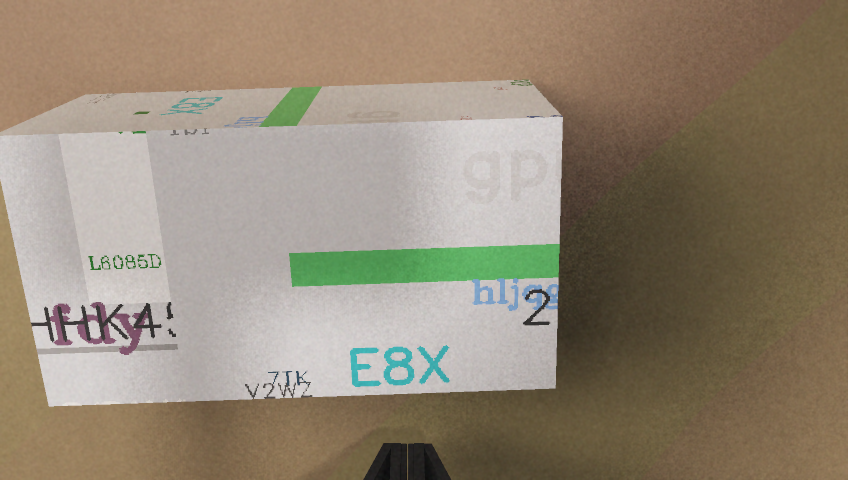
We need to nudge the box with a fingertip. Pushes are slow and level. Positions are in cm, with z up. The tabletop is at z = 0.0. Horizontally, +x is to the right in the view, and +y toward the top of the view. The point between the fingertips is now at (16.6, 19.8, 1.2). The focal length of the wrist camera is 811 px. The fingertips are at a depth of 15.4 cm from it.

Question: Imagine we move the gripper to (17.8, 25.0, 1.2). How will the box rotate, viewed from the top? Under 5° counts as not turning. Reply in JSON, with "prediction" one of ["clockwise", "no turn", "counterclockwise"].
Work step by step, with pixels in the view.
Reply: The push goes from (407, 459) to (474, 195).
In the view, it goes mostly up.
The center of mass is at (305, 231). Projected to the push's height, it's at (308, 222).
The push's line passes right of the center of mass.
Pushing up, right of the center of mass, turns it counterclockwise.
Answer: {"prediction": "counterclockwise"}

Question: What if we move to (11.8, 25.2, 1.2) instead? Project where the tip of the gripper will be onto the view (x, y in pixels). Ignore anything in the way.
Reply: (114, 186)
